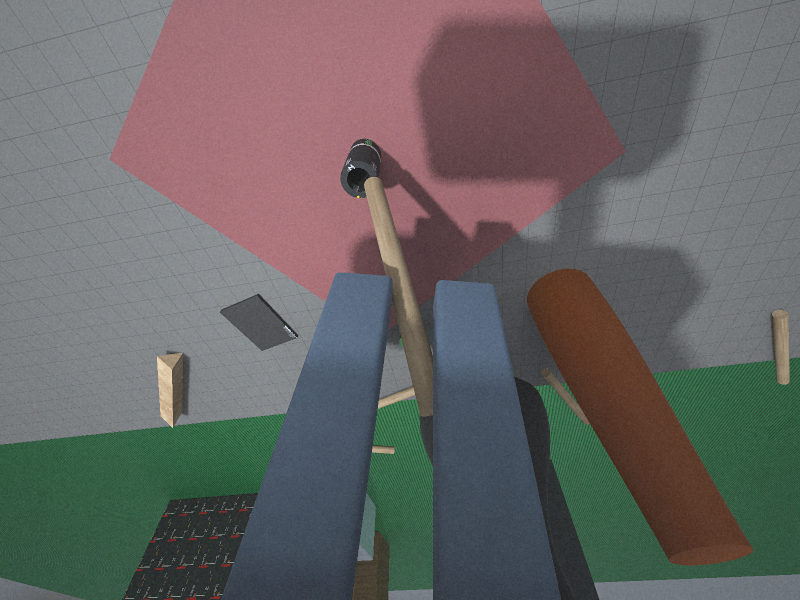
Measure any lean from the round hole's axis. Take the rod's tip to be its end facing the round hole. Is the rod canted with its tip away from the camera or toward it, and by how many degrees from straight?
Tip toward the camera, 14°
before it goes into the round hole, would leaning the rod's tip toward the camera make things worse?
yes
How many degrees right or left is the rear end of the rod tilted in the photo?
17° right.
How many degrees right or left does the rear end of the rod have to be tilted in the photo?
17° left.
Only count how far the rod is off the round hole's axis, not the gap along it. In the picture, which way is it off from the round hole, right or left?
right
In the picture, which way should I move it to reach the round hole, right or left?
left
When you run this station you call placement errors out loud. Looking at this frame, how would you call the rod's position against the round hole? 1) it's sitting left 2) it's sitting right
2
